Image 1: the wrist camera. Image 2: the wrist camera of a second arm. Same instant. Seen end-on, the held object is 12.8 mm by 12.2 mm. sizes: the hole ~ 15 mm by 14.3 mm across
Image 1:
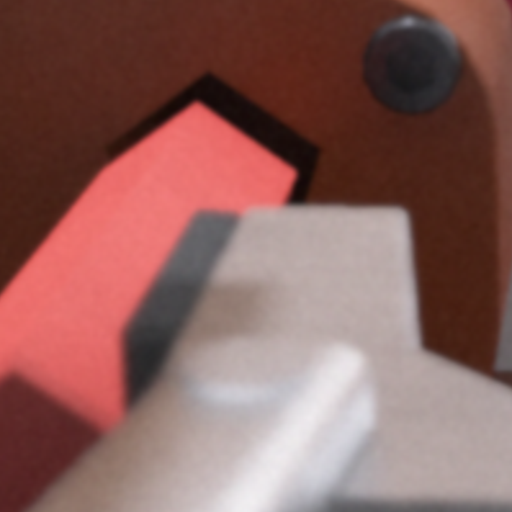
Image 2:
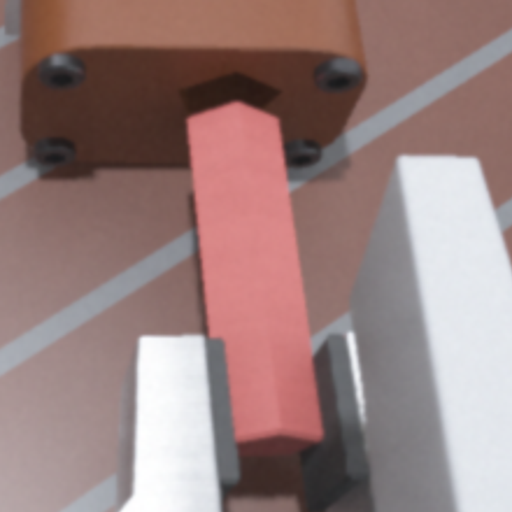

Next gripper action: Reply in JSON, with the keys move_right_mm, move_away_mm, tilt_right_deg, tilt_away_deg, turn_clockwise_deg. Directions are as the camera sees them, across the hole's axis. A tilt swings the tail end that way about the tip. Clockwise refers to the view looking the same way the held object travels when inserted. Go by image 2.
{"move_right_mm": 0.0, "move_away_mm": 0.0, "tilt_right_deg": -1, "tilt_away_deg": 0, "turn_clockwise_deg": -1}
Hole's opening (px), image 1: [214, 182]
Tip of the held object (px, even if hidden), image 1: [202, 199]
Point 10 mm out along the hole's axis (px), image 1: [182, 227]
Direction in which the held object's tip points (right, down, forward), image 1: [0.08, -0.24, 0.97]
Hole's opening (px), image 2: [227, 99]
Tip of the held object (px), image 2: [229, 122]
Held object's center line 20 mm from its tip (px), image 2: [246, 255]
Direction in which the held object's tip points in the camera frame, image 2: [-0.05, -0.85, 0.52]
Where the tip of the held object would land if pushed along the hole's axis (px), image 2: [227, 99]
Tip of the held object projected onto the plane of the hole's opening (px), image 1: [213, 182]
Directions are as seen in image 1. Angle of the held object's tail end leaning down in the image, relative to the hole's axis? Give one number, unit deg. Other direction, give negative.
0
